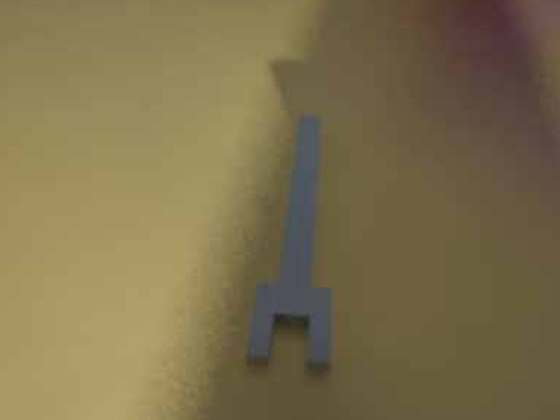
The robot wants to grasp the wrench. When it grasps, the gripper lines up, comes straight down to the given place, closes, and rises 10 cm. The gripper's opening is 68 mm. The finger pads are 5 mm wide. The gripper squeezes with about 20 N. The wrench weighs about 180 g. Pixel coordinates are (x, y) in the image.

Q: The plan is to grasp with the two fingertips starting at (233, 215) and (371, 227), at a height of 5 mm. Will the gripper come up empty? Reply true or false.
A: false
